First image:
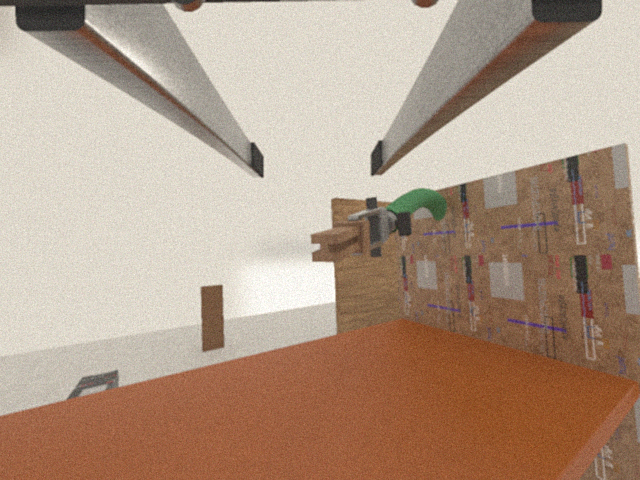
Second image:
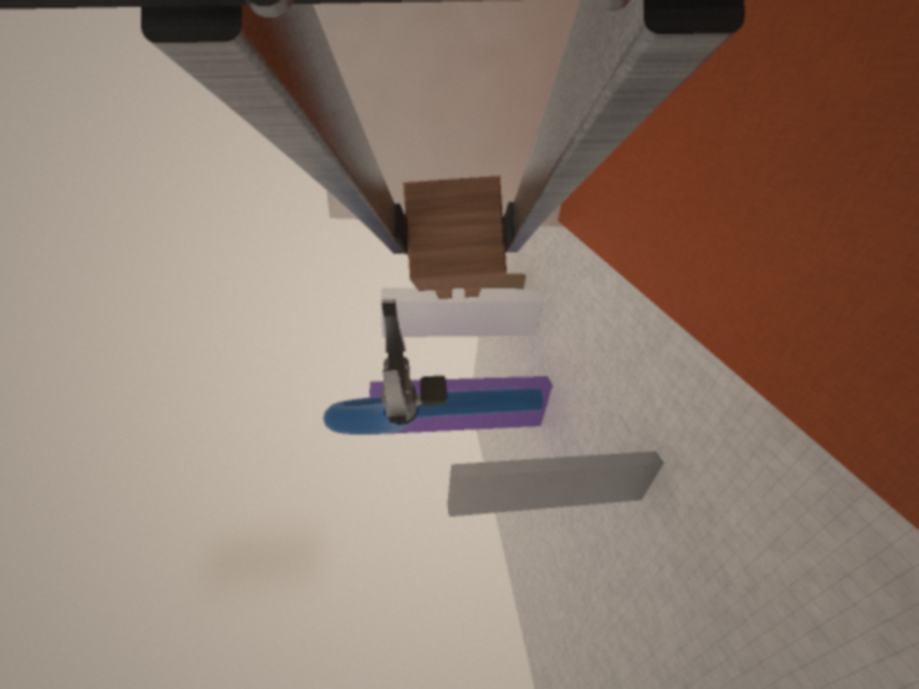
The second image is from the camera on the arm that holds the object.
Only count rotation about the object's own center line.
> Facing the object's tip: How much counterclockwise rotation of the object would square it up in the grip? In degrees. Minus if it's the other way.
3
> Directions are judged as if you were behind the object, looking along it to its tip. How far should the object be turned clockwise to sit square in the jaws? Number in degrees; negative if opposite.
3
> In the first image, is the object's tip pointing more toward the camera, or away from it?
toward
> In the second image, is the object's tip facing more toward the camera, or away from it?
away
